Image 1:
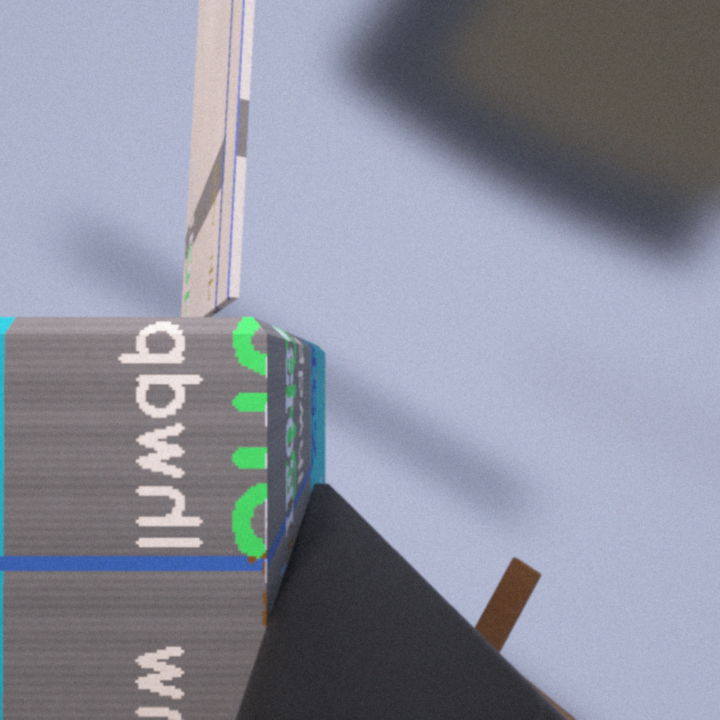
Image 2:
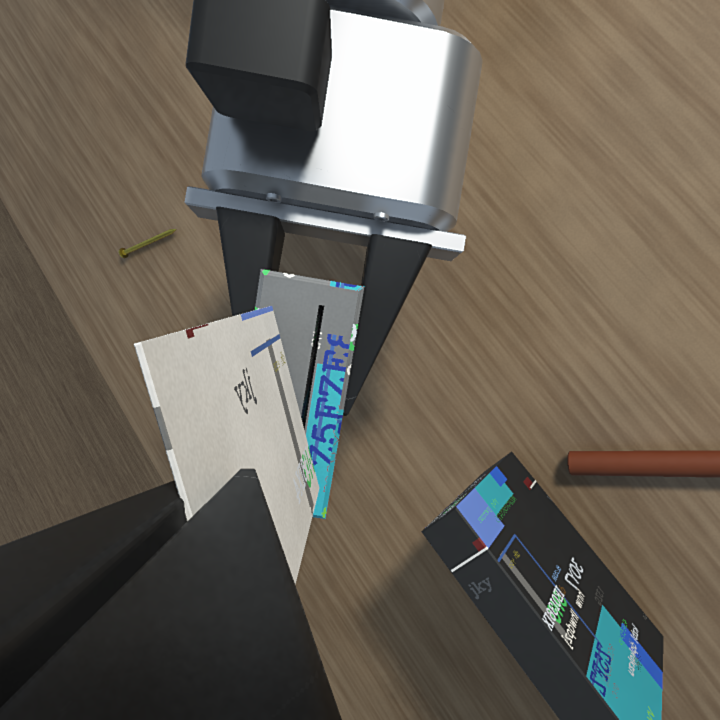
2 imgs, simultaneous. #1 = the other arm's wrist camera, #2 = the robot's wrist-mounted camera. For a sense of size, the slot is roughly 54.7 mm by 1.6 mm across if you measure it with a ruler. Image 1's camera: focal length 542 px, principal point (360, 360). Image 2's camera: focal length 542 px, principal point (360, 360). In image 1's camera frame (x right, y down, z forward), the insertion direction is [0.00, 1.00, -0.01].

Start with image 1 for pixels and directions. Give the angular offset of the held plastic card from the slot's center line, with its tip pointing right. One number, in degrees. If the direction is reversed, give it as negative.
-3.0

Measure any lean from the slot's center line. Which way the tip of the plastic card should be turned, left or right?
It should be turned to the right.

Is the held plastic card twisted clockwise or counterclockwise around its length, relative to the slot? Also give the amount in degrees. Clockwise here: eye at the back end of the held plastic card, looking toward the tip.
Counterclockwise, 22.9°

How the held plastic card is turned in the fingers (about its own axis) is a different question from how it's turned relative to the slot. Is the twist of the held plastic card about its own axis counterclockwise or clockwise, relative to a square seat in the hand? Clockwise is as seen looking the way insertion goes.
Counterclockwise

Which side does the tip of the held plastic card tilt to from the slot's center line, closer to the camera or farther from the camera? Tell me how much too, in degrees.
Closer, 1.1°

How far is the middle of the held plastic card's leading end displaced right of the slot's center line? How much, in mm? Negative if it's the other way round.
3.0

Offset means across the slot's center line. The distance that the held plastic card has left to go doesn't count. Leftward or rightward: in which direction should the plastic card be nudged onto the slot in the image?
Leftward
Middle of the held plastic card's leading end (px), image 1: (199, 323)
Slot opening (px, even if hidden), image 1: (176, 337)
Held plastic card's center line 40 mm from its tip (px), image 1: (215, 42)
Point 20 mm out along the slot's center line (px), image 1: (177, 193)
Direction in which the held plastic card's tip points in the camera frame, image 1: [-0.04, 1.00, -0.04]
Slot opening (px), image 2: (306, 399)
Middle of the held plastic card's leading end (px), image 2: (294, 399)
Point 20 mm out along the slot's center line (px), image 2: (300, 415)
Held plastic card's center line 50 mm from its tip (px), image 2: (258, 457)
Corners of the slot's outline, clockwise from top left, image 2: (318, 307), (323, 308), (295, 488), (289, 487)
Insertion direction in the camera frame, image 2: [-0.03, -0.12, 0.99]
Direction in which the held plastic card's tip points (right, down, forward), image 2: [0.02, -0.15, 0.99]
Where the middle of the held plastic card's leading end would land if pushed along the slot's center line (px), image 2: (295, 398)
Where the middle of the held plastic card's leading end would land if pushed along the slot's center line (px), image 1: (199, 337)

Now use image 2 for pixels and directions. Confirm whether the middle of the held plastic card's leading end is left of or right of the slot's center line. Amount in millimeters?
Left, 3.2 mm

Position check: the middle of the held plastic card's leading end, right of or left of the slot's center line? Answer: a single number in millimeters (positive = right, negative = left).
-3.2
